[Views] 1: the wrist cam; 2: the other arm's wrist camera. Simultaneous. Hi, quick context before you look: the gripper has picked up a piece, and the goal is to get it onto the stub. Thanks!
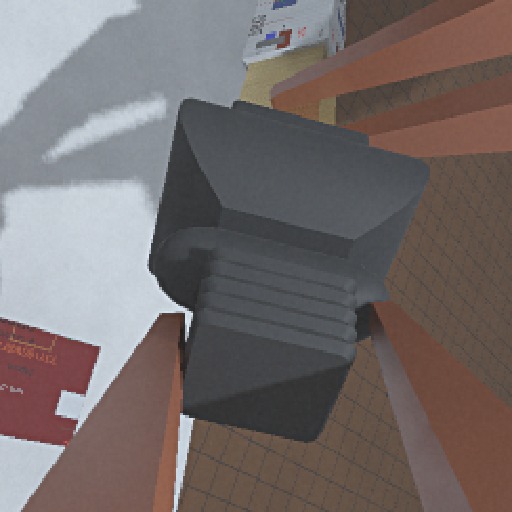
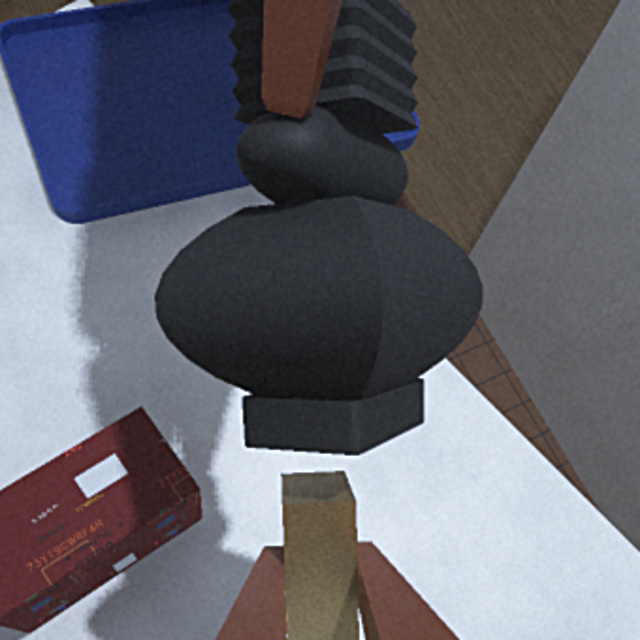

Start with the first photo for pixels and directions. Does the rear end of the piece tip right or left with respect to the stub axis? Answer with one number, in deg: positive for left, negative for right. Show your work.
Leading end at (290, 157)
50 mm back along its center line: (272, 294)
If it were straight, that would be at (272, 292)
The difference has a component of 0.2 px left
At about 5.36 px/mm, that's 0.2 / 5.36 = 0.0 mm
Its rear end leans asin(0.0 / 50) = 0° that way
Final answer: 0

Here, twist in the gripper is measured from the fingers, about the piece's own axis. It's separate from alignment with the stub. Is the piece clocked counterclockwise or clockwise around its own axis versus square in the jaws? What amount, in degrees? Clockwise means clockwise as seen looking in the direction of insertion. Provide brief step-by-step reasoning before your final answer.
Across its leading end, its midline runs from (223, 139) to (356, 175)
Square in the fingers, that would run from (221, 154) to (359, 160)
So it's rolled about 14° clockwise
Final answer: clockwise, 14°

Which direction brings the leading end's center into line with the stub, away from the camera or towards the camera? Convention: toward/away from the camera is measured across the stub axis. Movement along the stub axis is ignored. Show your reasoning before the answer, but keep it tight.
The first photo: leading end at (290, 157), stub at (280, 155)
The second photo: leading end at (340, 434), stub at (315, 486)
Let g be the gap along the axis, d the offset away from the first photo's camera, and s the offset to the right in the first photo
s ≈ 2.5 mm
In the first photo it looks 0.2 mm out along the axis: 0.51 g + 0.86 d - 0.01 s = 0.2
In the second photo it looks 9.6 mm out along the axis: 0.97 g + 0.09 d - 0.24 s = 9.6
Solving: g = 11.1 mm, d = -6.3 mm
Final answer: away

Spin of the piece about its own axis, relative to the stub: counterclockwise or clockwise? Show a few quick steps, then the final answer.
Across its leading end, its midline runs from (223, 139) to (356, 175)
Matched to the stub, that would run from (225, 171) to (357, 142)
So it's rolled about 31° clockwise
Final answer: clockwise

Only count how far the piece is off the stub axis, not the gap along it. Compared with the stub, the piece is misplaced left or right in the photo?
Right

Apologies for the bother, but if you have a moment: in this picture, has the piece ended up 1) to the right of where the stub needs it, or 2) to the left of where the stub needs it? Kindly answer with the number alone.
1

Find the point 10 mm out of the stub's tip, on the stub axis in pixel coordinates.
(277, 175)

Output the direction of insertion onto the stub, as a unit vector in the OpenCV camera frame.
[0.04, -0.57, 0.82]

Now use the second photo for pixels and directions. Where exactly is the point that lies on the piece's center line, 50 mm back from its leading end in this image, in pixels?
(330, 152)

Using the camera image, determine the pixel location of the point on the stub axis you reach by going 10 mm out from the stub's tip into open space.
(314, 436)

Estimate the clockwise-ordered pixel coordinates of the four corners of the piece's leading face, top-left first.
(240, 447), (325, 417), (427, 422), (359, 456)

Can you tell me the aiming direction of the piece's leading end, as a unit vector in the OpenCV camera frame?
[0.03, 0.98, 0.21]

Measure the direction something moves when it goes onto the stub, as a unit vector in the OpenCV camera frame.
[0.02, 0.98, 0.21]

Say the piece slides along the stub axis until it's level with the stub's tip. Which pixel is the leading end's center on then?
(341, 491)

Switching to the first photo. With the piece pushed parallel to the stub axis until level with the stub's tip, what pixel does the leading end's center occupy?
(293, 134)
